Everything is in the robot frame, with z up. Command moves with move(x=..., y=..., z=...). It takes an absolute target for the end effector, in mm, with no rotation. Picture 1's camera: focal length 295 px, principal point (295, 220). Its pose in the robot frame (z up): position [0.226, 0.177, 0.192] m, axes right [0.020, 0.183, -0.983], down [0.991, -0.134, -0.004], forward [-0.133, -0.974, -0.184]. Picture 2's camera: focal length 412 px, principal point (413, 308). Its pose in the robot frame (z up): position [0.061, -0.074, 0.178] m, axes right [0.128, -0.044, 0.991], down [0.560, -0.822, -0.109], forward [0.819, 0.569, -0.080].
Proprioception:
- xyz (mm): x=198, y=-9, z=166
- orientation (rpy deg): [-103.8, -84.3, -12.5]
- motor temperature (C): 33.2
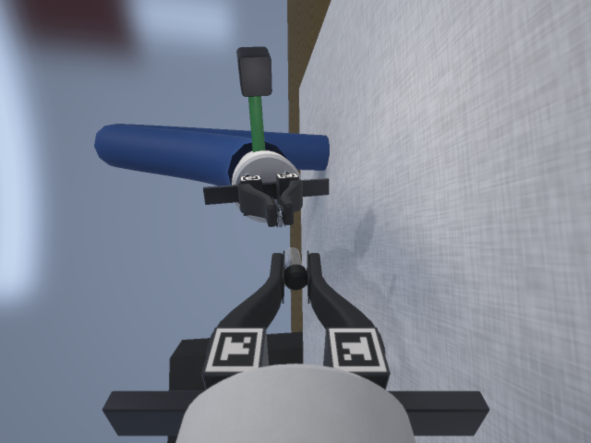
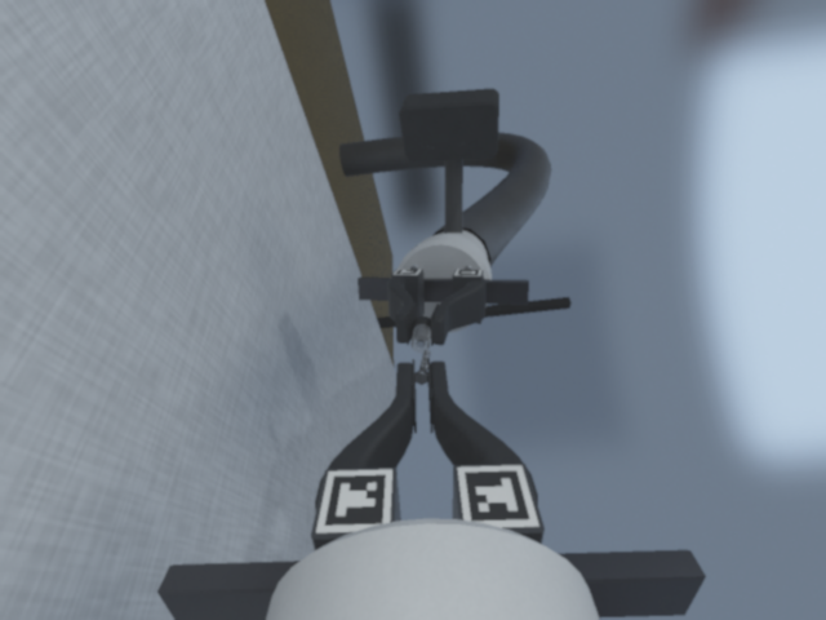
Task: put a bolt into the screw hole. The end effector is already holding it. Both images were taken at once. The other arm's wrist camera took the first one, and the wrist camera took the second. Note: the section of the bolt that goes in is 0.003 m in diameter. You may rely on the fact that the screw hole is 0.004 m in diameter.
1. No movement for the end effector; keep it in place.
move(x=198, y=-9, z=166)

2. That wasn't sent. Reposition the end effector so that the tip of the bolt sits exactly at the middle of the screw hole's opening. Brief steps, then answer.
Now at x=198, y=-9, z=166
Move by x=17, y=14, z=-4
x: 198 + 17 = 215
y: -9 + 14 = 5
z: 166 - 4 = 162
So: move(x=215, y=5, z=162)
